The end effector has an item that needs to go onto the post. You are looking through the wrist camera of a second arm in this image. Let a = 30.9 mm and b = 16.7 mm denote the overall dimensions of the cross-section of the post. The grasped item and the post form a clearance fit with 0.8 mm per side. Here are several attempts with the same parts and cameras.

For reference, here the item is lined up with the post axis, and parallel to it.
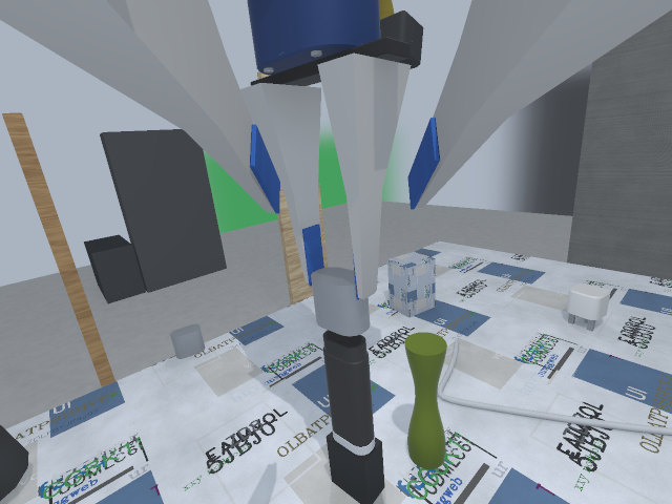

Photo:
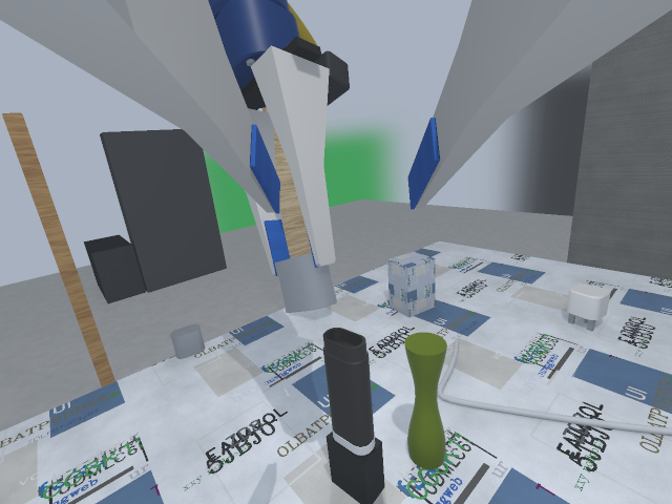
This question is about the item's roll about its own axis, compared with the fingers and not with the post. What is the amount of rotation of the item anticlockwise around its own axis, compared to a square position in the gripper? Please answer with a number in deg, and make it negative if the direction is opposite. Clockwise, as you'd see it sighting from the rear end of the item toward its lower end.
1
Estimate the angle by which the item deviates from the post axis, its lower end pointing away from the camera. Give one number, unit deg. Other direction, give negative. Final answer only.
-20
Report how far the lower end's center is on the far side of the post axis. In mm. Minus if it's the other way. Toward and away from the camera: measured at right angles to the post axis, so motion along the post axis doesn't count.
4
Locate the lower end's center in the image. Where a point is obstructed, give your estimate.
[311, 307]
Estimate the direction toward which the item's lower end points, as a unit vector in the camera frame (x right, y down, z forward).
[0.22, 0.97, -0.03]

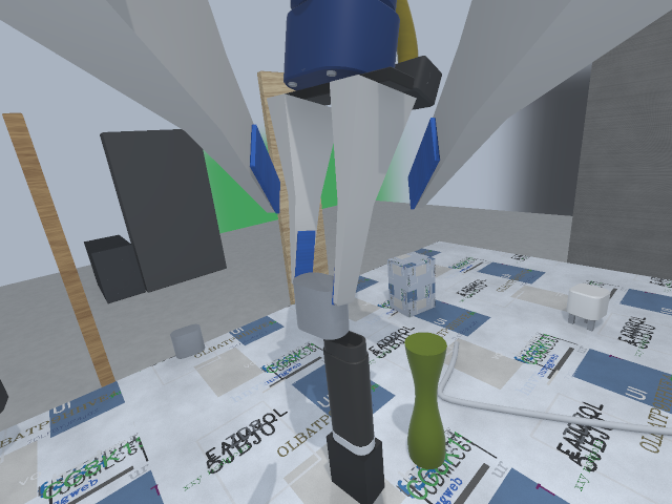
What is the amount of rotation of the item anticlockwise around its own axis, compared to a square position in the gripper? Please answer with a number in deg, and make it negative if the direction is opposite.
10
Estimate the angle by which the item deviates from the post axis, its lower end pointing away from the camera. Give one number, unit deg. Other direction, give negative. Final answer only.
1
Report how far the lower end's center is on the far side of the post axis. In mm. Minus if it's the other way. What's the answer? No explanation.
7
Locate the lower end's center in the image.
[322, 326]
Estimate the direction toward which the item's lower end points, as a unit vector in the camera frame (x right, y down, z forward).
[0.05, 0.95, 0.31]

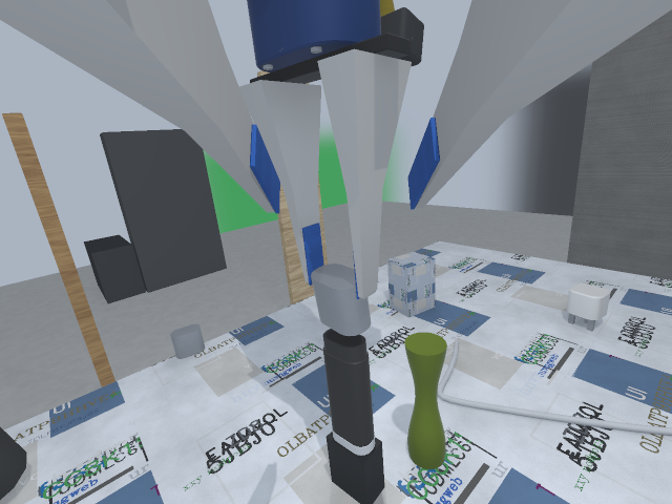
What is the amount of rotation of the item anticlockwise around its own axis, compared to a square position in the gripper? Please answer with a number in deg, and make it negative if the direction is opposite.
-8
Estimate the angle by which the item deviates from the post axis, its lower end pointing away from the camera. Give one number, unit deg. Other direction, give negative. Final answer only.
7
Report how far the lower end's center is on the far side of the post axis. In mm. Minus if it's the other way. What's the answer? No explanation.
2
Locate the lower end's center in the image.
[344, 320]
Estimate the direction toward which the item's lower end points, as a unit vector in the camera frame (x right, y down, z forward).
[0.15, 0.90, 0.42]

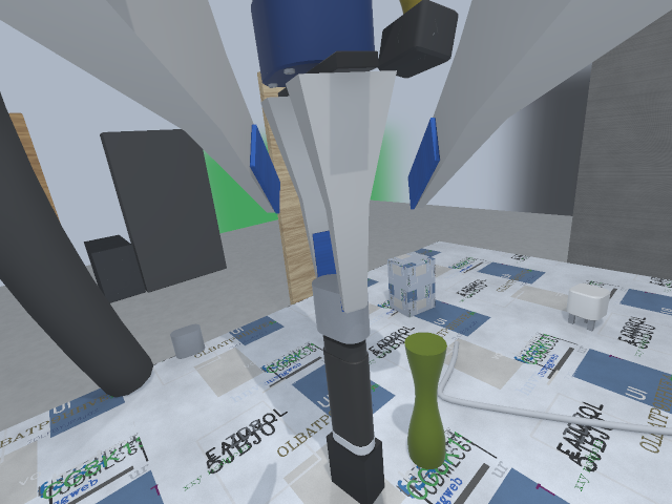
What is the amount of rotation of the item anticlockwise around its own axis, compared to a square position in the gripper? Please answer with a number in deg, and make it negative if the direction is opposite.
26
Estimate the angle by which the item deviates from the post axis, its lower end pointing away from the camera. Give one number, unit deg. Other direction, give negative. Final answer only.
0
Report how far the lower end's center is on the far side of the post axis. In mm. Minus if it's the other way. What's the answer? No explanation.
0
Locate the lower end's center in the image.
[342, 330]
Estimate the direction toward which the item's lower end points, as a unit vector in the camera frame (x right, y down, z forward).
[0.08, 0.95, 0.31]

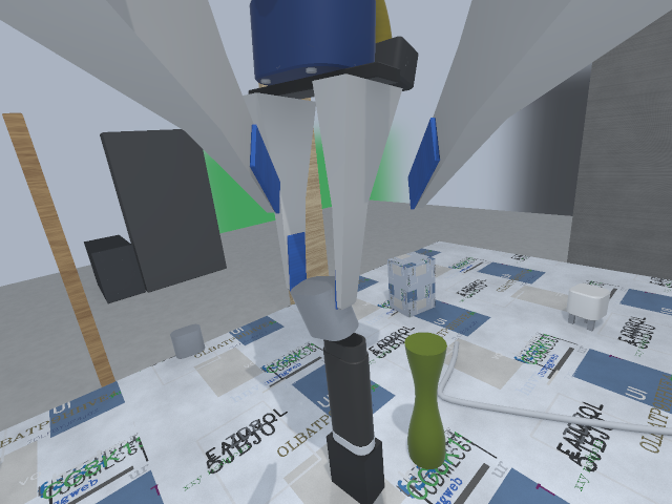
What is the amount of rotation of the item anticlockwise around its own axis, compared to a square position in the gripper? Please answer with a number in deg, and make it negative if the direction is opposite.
2
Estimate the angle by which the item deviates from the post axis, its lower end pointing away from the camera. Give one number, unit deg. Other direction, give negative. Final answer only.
-1
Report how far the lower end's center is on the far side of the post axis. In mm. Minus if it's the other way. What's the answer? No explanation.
2
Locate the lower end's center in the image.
[333, 328]
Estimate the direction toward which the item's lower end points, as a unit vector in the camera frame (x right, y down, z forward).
[0.36, 0.89, 0.28]

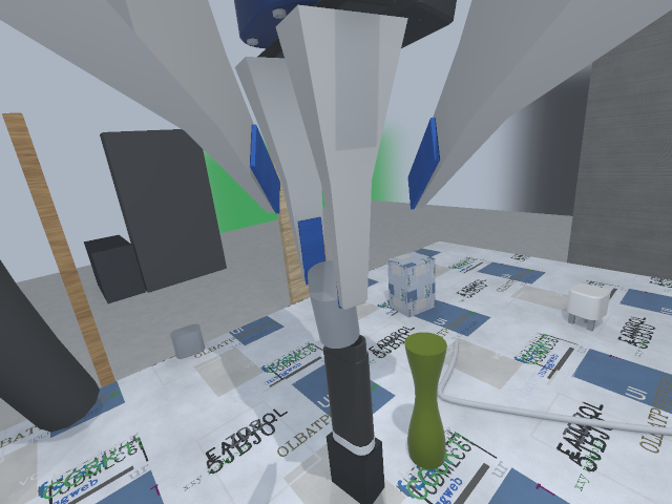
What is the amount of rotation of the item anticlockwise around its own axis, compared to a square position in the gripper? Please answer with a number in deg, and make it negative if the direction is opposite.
-26
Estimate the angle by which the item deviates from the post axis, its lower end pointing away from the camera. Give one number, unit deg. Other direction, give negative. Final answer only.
13
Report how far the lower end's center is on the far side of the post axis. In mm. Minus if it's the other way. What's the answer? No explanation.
-18
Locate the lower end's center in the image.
[337, 324]
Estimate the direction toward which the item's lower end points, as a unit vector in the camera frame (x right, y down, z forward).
[0.14, 0.85, 0.51]

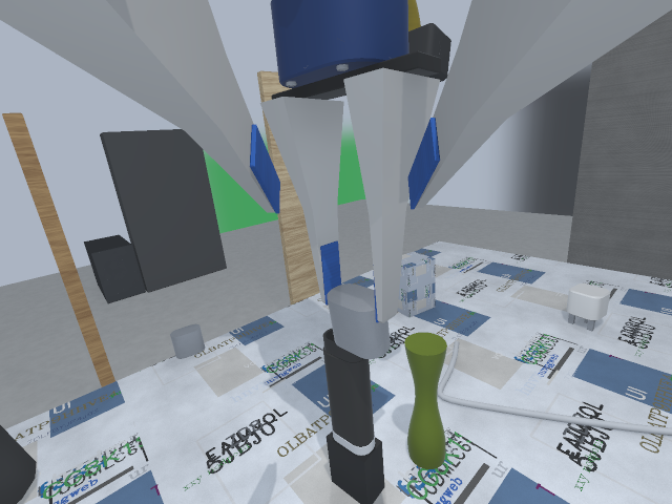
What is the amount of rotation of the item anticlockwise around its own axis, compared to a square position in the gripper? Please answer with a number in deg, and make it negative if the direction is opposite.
0
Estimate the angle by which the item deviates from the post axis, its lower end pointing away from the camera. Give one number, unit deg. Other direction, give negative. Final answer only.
6
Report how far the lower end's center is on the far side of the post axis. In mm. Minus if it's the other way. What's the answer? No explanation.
-10
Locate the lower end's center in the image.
[361, 341]
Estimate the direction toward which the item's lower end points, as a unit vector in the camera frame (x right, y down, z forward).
[0.14, 0.91, 0.40]
